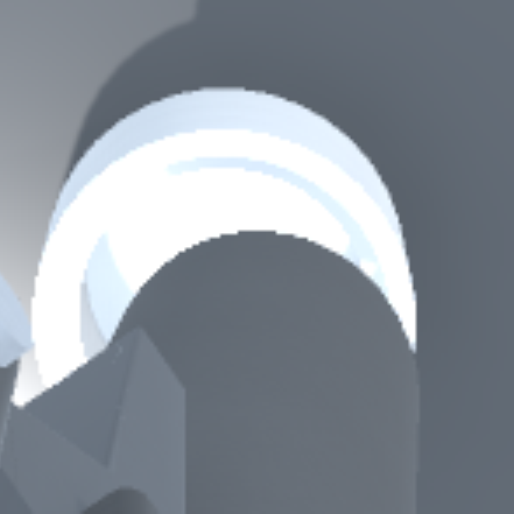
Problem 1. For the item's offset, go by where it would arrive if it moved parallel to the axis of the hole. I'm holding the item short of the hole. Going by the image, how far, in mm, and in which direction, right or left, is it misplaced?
3.7 mm, right
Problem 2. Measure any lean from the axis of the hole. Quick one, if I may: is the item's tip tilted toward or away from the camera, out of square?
Away
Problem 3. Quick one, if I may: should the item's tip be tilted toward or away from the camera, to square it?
Toward
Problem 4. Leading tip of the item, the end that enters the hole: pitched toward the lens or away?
Away
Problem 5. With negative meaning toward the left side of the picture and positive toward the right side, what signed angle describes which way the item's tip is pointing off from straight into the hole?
+5°
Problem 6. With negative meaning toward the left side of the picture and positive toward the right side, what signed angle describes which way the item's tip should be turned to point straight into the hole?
-5°
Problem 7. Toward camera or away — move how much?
3.0 mm away from the camera.
